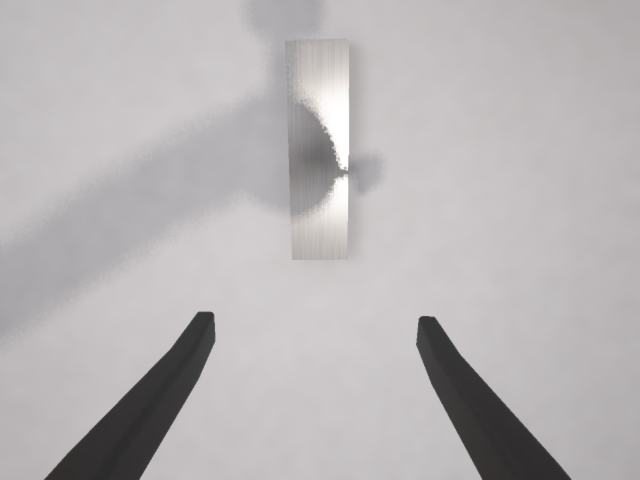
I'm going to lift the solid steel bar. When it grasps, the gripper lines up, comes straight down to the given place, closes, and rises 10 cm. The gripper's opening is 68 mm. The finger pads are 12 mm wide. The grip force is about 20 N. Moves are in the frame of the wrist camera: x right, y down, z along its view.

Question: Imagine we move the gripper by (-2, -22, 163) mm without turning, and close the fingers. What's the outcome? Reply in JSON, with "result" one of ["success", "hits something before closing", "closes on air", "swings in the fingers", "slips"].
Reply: {"result": "swings in the fingers"}

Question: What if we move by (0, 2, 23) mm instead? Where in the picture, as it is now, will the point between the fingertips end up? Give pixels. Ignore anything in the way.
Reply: (316, 324)

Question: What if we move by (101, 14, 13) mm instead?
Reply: (592, 361)
